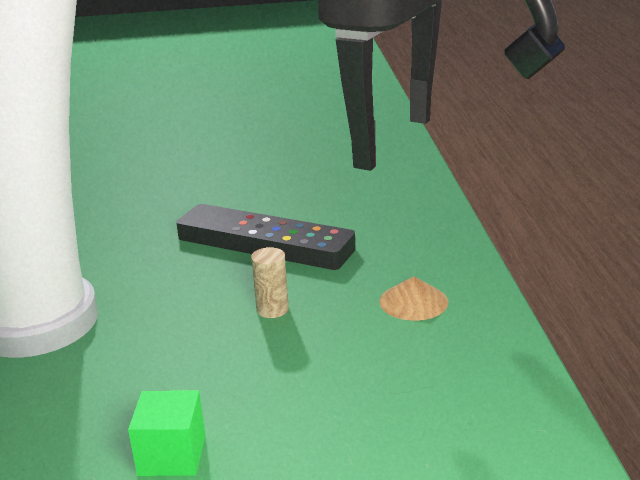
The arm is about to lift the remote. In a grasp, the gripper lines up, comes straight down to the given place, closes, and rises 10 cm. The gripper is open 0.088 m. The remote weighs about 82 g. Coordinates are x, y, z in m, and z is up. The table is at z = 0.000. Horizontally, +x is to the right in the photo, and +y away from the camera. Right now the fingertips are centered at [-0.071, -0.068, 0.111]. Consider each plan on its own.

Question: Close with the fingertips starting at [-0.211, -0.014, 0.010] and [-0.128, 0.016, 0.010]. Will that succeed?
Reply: No

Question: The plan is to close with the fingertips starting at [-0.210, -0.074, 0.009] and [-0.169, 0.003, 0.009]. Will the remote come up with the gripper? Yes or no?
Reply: No

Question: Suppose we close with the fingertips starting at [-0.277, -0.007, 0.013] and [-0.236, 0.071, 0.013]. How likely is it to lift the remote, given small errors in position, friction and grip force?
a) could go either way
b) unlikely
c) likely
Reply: b

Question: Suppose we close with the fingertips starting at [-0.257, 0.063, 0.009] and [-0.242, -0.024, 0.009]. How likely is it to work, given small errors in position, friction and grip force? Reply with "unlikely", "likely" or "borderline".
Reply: unlikely

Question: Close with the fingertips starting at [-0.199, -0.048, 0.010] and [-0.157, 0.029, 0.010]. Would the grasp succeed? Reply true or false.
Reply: true

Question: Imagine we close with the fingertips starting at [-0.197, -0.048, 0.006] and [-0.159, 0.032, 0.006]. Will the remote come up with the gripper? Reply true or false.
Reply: true

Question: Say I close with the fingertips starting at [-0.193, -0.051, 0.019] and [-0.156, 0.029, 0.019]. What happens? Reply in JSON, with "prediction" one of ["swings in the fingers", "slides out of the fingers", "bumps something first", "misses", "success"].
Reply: {"prediction": "misses"}

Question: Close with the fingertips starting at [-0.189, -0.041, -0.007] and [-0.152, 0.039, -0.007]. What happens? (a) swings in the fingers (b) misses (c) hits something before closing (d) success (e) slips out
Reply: c

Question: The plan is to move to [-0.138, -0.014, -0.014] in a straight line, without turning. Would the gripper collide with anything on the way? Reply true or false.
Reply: true

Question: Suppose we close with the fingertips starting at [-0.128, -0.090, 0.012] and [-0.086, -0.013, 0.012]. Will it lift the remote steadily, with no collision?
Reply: No
